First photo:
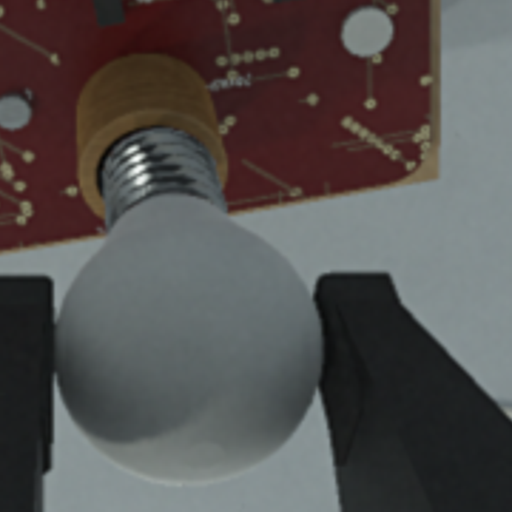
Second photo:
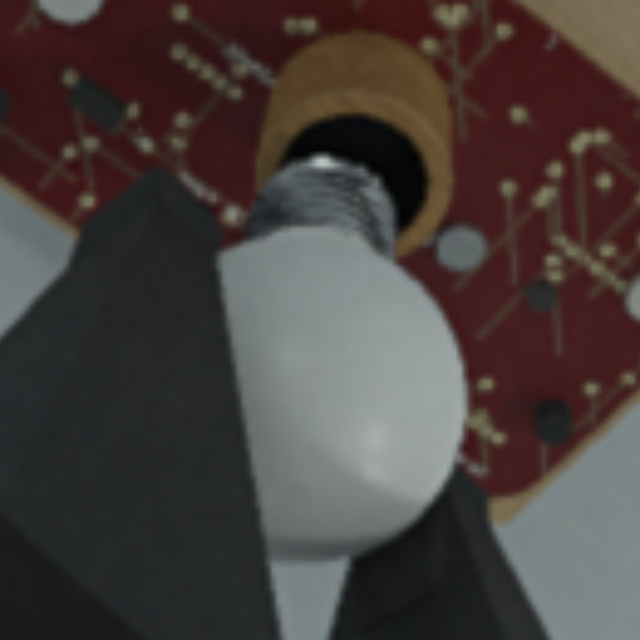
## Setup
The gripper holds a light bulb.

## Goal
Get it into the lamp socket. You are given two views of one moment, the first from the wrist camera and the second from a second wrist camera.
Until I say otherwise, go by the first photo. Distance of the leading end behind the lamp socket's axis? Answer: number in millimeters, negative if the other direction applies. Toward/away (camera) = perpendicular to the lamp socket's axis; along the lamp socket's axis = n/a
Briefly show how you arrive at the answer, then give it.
The first photo: leading end at (159, 172), lamp socket at (153, 175)
The second photo: leading end at (323, 220), lamp socket at (352, 182)
Let g be the gap along the axis, d the offset away from the first photo's camera, and s the offset to the right in the first photo
s ≈ 0.7 mm
In the first photo it looks -0.2 mm out along the axis: 0.58 g + 0.82 d = -0.2
In the second photo it looks 3.9 mm out along the axis: 0.46 g - 0.72 d - 0.52 s = 3.9
Solving: g = 4.2 mm, d = -3.2 mm
So: -3.2
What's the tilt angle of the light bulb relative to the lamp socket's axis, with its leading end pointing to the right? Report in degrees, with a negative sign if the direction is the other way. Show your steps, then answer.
Leading end at (159, 172)
30 mm back along its center line: (187, 350)
If it were straight, that would be at (184, 350)
The difference has a component of 3.1 px to the right
At about 10.36 px/mm, that's 3.1 / 10.36 = 0.3 mm
Its rear end leans asin(0.3 / 30) = 1° that way, so its leading end points to the left
So: -1
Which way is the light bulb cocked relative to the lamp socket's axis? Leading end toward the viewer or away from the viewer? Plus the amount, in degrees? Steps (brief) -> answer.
Leading end at (159, 172)
30 mm back along its center line: (187, 350)
If it were straight, that would be at (184, 350)
The difference has a component of 0.4 px away from the viewer
At about 7.17 px/mm, that's 0.4 / 7.17 = 0.1 mm
Its rear end leans asin(0.1 / 30) = 0° that way
So: 0°
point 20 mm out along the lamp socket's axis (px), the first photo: (168, 279)
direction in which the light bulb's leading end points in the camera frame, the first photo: [-0.02, -0.58, 0.81]
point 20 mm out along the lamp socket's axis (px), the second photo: (343, 289)
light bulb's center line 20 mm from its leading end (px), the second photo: (308, 332)
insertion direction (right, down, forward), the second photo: [0.01, -0.43, 0.90]
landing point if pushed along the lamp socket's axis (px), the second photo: (326, 200)
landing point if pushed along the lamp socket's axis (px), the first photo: (156, 153)
